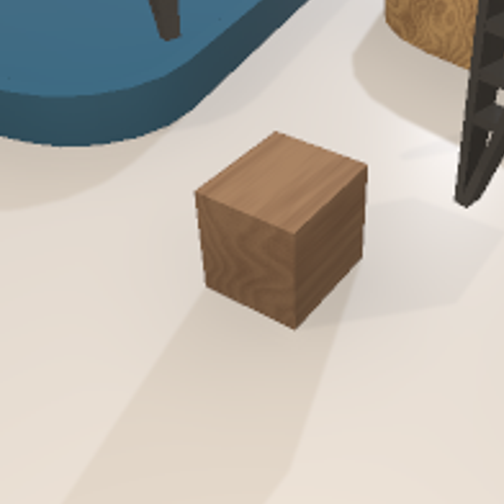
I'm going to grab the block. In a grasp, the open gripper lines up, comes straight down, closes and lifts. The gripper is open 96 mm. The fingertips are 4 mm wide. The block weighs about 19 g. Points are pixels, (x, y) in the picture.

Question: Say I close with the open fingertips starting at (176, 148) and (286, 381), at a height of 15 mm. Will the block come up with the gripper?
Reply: No.
